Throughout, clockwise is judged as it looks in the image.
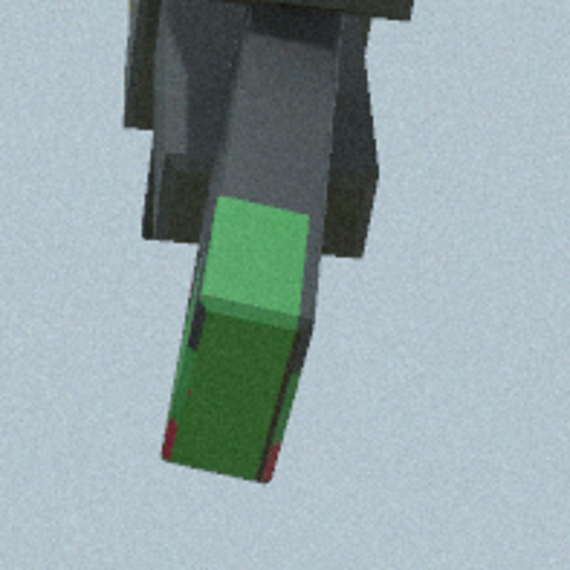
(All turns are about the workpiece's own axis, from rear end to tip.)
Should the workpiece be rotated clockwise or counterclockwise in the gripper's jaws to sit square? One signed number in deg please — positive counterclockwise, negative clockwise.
4

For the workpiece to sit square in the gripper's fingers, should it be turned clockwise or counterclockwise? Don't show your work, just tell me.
counterclockwise
